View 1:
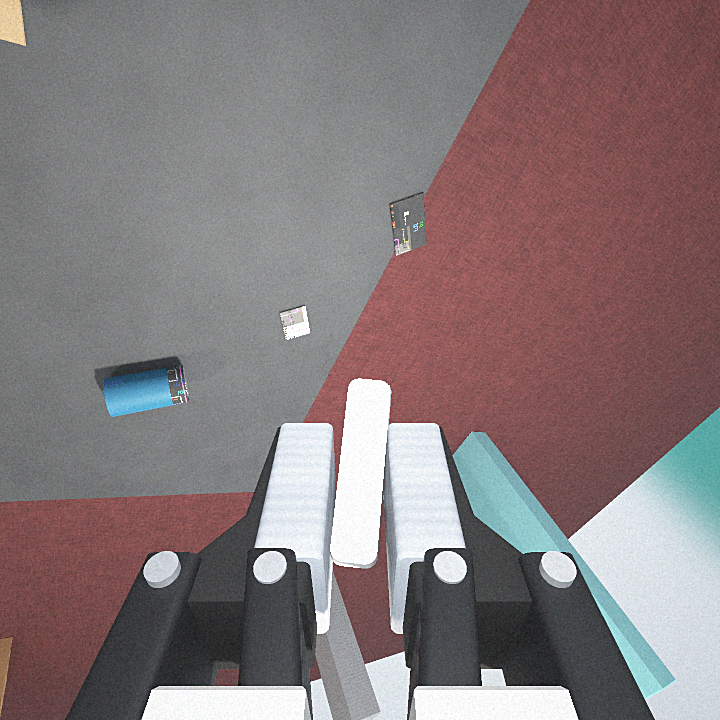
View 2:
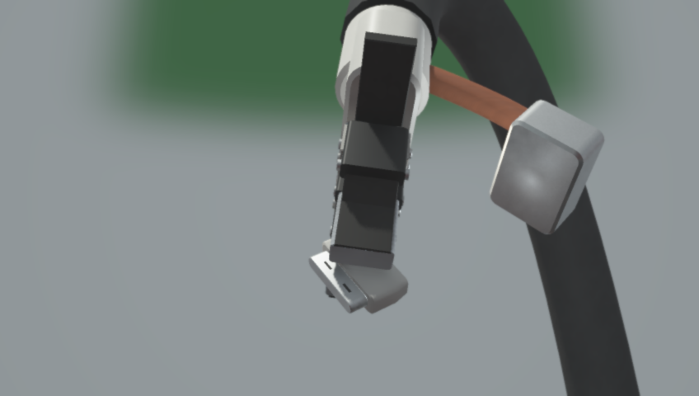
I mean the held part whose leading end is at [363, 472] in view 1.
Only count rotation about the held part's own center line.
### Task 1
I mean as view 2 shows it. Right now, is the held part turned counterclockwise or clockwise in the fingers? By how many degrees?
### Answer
5.8° counterclockwise
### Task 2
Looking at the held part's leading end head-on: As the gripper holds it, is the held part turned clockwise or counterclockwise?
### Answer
Counterclockwise
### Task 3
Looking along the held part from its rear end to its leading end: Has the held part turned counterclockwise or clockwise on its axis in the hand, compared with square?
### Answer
Clockwise
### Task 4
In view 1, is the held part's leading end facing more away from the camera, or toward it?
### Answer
Away
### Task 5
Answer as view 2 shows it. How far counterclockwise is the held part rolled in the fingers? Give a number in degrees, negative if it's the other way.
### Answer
5.8
